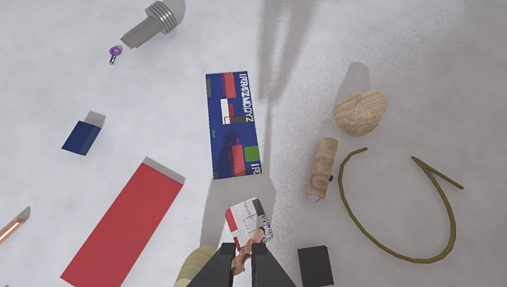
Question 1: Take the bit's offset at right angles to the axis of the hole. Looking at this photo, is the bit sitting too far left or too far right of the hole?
It's sitting too far left.

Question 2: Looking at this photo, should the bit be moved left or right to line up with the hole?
It should be moved right.

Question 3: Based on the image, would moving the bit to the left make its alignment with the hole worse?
Yes

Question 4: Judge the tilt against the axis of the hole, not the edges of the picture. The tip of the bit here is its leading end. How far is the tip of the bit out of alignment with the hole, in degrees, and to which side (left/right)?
11.9 degrees, right

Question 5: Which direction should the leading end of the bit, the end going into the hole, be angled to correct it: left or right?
left

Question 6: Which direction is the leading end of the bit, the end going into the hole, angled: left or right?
right
